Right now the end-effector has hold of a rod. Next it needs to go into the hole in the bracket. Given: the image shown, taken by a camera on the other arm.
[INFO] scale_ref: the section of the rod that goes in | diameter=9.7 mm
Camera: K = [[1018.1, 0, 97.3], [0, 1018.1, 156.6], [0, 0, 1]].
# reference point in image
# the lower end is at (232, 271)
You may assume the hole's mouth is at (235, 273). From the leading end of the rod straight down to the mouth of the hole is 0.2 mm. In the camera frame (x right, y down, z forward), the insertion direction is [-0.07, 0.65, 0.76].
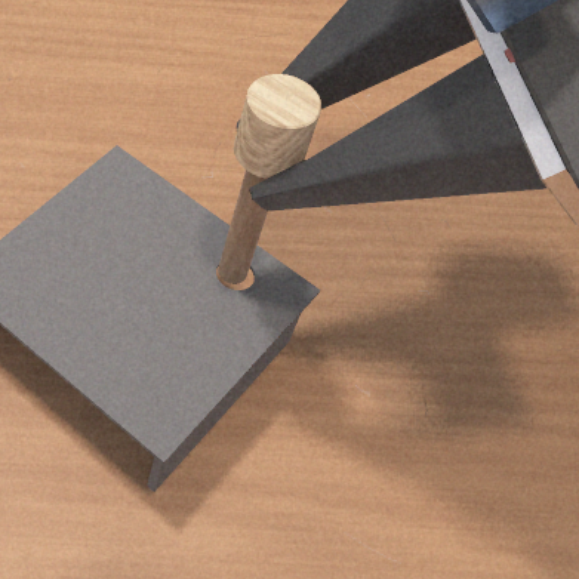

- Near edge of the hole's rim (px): (230, 289)
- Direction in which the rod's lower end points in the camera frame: [-0.07, 0.65, 0.76]
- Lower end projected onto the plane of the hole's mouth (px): (232, 271)

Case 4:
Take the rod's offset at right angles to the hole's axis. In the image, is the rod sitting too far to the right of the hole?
No

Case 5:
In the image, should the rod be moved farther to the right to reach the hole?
Yes
